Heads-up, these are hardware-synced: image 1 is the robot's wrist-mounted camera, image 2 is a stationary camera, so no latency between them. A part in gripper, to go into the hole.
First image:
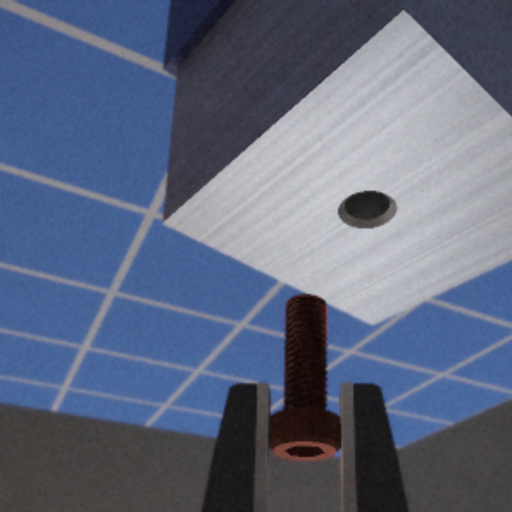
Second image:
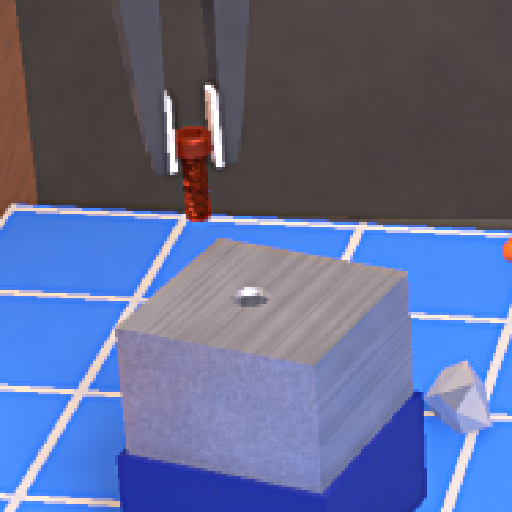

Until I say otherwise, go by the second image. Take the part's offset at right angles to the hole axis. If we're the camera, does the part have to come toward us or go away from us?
toward us
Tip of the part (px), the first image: (306, 304)
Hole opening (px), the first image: (367, 210)
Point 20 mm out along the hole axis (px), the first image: (371, 321)
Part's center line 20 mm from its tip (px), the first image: (304, 439)
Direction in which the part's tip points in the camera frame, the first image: [0.01, -0.93, 0.36]
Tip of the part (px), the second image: (198, 217)
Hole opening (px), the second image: (251, 297)
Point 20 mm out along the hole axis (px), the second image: (245, 221)
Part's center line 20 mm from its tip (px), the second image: (191, 139)
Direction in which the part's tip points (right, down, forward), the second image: [0.00, 0.88, 0.47]
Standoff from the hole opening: 20 mm
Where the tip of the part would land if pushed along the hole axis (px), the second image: (205, 294)
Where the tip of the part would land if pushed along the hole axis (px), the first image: (306, 186)
